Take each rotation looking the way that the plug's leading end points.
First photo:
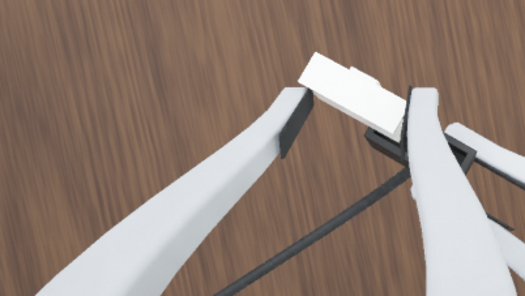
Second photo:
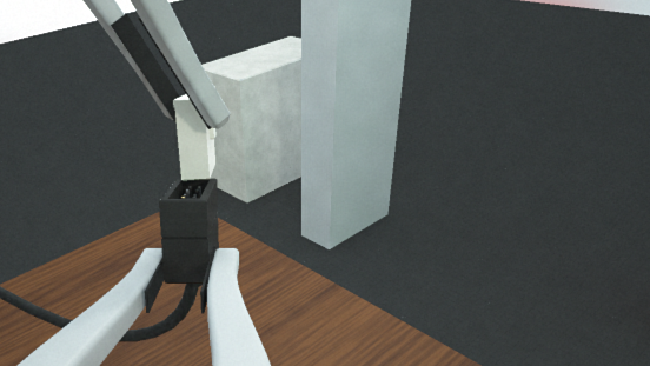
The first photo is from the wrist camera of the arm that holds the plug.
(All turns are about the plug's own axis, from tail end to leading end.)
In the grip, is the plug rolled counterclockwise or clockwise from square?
Clockwise
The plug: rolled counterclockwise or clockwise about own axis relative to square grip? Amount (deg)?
Clockwise, 28.6 deg
